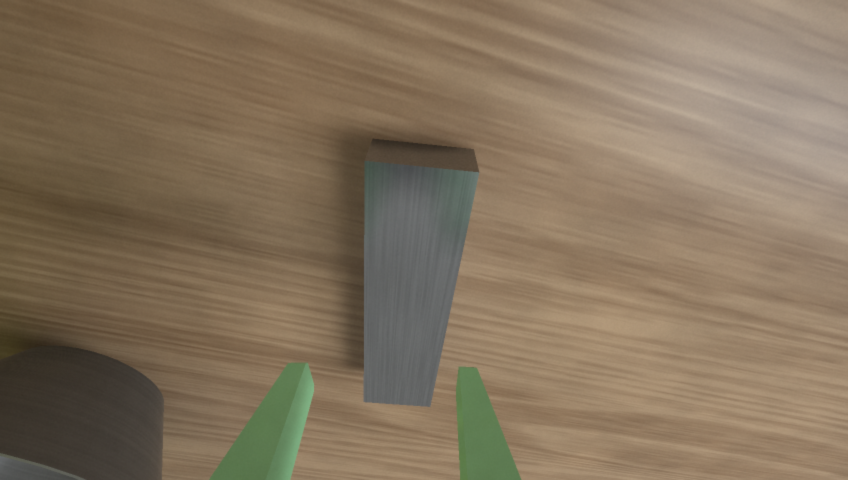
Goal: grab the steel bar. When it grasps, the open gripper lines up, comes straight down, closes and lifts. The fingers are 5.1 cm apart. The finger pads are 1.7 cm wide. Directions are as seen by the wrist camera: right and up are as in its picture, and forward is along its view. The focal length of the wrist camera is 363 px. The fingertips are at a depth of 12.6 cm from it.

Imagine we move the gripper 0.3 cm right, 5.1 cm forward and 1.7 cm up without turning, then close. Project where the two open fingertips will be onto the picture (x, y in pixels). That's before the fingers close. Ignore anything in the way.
[350, 301] and [454, 303]

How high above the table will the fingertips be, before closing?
1.3 cm

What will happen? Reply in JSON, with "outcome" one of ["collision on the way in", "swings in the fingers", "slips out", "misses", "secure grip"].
{"outcome": "secure grip"}

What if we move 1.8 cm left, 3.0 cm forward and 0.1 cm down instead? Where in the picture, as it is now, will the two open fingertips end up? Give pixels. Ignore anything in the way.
[291, 350] and [409, 353]

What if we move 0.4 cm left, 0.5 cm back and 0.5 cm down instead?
[296, 393] and [447, 396]

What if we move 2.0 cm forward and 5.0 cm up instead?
[326, 233] and [452, 236]

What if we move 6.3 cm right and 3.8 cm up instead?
[490, 265] and [637, 269]
